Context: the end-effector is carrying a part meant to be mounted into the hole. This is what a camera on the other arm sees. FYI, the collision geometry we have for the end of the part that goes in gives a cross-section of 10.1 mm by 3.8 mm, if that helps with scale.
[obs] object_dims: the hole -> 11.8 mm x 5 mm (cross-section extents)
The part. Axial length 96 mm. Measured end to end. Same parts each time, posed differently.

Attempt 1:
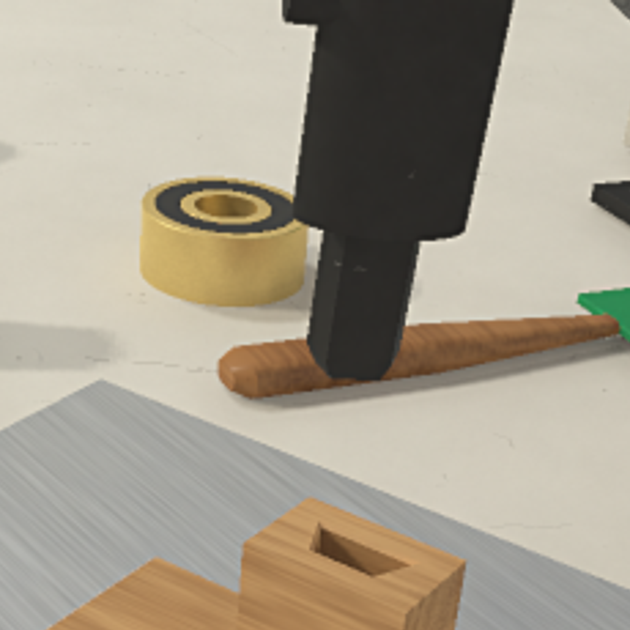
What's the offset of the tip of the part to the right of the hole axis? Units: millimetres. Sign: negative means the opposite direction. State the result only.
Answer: -2.5
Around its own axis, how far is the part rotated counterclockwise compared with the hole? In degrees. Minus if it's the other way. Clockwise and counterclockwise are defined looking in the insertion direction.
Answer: 40.2
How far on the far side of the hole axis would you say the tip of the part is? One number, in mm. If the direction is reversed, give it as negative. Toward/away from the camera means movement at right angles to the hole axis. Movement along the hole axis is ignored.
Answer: 4.4
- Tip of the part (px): [353, 372]
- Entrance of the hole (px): [355, 551]

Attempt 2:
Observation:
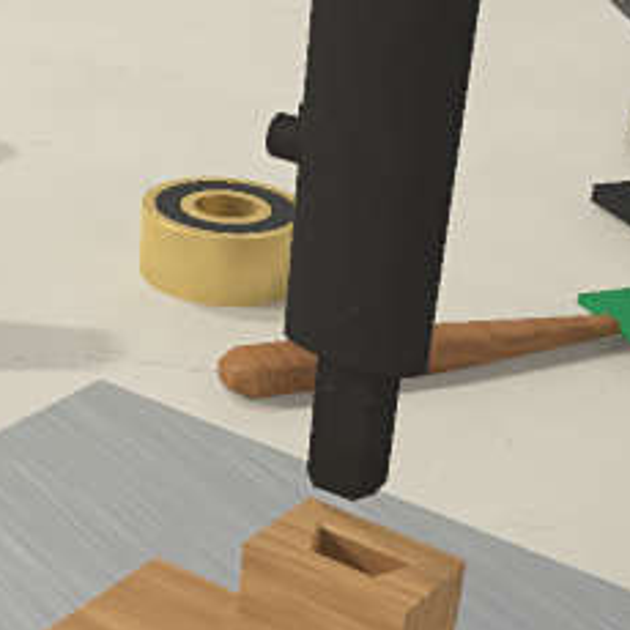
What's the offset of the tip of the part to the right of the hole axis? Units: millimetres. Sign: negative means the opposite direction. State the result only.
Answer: -2.6
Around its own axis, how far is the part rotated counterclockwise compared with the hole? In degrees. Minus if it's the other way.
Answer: 2.6
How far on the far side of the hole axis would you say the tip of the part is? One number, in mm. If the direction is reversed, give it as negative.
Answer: 10.7
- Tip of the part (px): [339, 489]
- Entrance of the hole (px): [355, 551]

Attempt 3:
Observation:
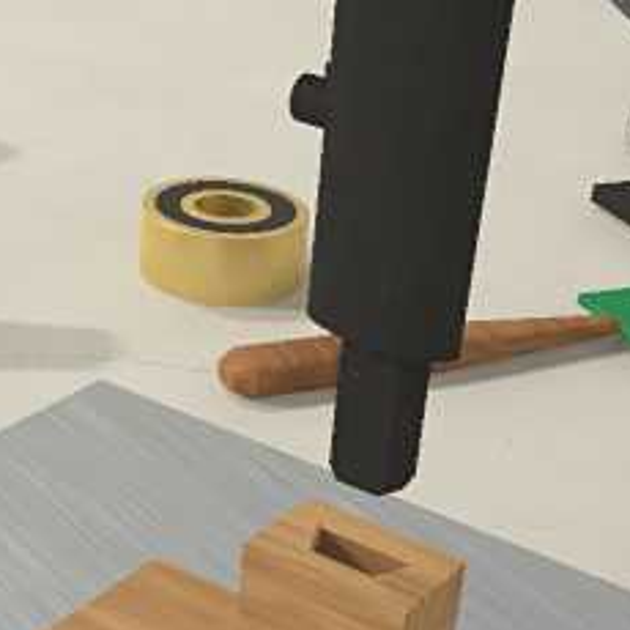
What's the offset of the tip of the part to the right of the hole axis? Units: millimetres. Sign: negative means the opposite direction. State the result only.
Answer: 0.0
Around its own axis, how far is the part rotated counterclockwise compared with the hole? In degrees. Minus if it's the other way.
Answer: 0.0
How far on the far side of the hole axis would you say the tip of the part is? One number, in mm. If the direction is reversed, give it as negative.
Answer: 0.0
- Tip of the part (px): [363, 483]
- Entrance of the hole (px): [355, 551]

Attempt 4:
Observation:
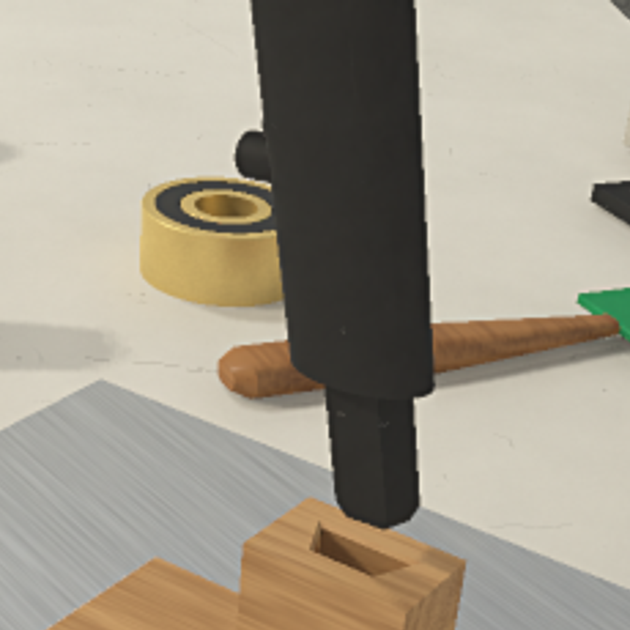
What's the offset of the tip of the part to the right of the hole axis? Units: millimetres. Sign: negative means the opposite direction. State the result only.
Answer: 1.4
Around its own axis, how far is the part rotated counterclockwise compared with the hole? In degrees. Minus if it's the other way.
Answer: -5.9
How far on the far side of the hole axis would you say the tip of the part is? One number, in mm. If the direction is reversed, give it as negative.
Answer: -0.7
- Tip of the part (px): [372, 517]
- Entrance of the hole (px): [355, 551]

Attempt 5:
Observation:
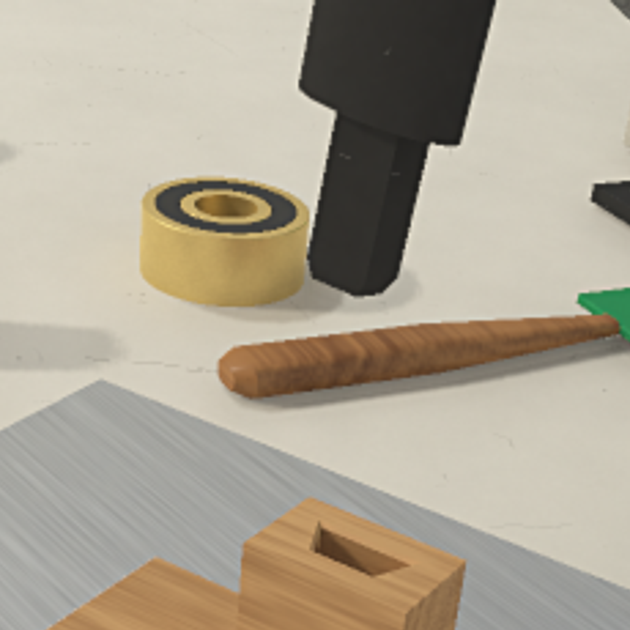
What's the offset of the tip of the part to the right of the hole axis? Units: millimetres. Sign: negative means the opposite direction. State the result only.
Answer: -4.6
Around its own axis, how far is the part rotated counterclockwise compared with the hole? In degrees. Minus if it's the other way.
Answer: 1.9
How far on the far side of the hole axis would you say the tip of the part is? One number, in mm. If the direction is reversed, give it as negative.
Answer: 2.8
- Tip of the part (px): [341, 284]
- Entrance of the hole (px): [355, 551]

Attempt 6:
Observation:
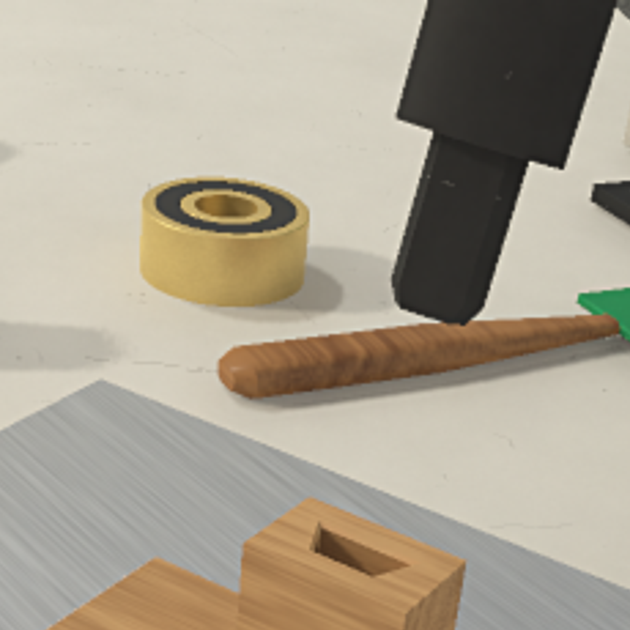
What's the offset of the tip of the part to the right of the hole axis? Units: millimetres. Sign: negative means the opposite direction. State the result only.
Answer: 4.3
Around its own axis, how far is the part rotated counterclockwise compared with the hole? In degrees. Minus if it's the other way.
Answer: 15.3
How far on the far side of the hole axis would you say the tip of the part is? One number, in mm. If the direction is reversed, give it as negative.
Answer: 3.3
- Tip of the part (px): [427, 315]
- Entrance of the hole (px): [355, 551]
